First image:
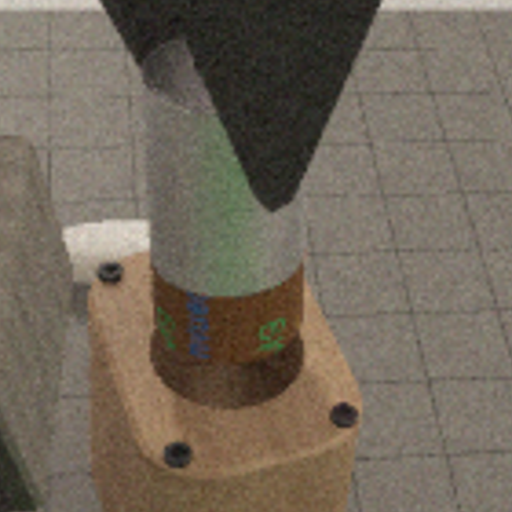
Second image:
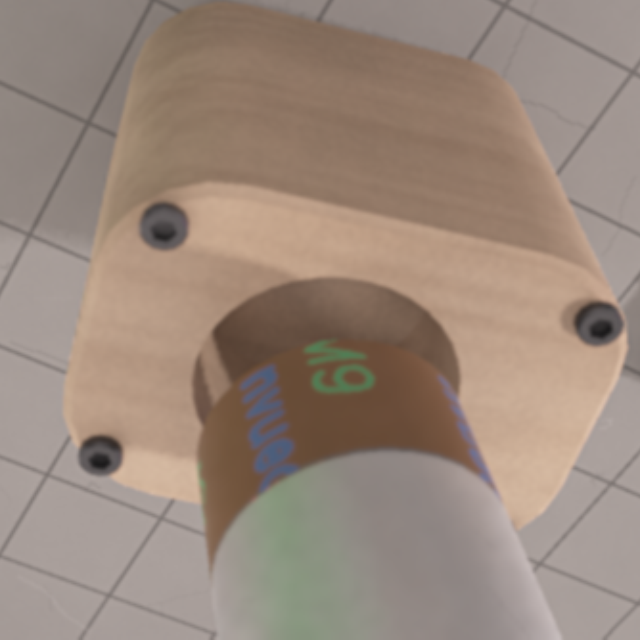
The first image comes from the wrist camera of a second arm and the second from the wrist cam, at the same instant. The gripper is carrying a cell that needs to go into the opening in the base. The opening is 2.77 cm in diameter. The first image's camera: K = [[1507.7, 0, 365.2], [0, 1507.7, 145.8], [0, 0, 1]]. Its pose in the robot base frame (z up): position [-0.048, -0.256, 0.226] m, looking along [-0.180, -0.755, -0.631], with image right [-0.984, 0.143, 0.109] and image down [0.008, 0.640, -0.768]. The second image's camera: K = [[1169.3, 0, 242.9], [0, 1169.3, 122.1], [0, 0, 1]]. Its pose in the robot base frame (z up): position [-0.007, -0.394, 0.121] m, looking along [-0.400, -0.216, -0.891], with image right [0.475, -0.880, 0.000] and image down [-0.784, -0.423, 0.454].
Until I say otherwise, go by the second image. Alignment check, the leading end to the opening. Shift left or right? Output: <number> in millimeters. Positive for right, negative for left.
0.1

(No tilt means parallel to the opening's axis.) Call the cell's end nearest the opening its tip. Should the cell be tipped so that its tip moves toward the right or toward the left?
Its tip should move toward the right.

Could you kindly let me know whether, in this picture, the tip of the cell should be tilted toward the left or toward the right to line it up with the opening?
The tip should be tilted toward the right.
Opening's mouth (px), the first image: (227, 349)
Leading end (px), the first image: (228, 315)
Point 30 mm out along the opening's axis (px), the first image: (236, 225)
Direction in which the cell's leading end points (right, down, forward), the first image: [-0.04, 0.83, 0.55]
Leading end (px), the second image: (330, 446)
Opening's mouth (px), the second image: (326, 388)
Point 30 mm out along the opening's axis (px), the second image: (349, 634)
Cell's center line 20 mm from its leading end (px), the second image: (377, 618)
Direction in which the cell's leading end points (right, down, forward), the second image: [-0.12, -0.45, 0.88]
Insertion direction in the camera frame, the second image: [0.00, -0.45, 0.89]
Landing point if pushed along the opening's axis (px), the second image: (324, 385)
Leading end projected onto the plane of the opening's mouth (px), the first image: (226, 350)
